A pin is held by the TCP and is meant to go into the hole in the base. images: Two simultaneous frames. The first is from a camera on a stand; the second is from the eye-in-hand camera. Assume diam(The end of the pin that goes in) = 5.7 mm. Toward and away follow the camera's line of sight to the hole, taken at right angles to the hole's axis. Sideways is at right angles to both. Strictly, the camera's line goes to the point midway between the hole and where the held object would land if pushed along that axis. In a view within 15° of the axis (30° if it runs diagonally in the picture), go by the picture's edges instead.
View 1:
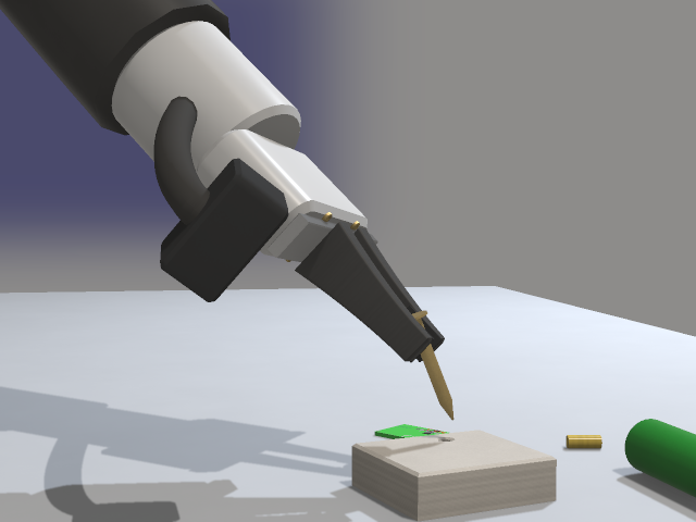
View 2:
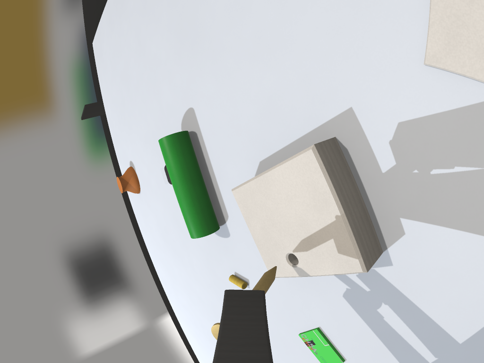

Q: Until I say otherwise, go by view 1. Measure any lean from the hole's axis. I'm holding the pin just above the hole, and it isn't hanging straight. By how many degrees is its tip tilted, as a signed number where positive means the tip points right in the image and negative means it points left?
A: 21°
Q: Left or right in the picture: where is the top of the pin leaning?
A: Left
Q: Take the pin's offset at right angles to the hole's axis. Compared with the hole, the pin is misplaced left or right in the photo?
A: Right
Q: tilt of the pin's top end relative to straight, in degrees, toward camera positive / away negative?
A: +4°
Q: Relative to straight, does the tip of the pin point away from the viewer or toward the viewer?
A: away
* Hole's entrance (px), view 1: x=445, y=439
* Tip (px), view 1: x=452, y=419
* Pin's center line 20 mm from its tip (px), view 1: x=436, y=376
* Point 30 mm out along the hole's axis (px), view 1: x=445, y=369
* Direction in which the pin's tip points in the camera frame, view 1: [0.36, 0.93, 0.09]
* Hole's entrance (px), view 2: x=292, y=260
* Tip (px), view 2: x=276, y=266
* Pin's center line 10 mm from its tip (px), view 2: x=268, y=278
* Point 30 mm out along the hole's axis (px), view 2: x=247, y=292
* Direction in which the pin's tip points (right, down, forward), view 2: [0.46, -0.30, 0.84]
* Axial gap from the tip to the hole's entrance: 8.2 mm
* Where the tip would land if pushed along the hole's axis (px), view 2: x=287, y=258
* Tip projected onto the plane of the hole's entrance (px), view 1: x=452, y=439
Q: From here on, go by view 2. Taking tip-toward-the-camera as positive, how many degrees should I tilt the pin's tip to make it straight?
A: 17 degrees
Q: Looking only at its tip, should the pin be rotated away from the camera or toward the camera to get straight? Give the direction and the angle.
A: Toward the camera, 17°
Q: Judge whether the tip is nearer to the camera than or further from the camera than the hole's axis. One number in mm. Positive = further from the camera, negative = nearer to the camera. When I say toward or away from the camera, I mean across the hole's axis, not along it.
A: 2.6
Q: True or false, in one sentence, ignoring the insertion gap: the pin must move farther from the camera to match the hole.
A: False, it must not move farther from the camera.
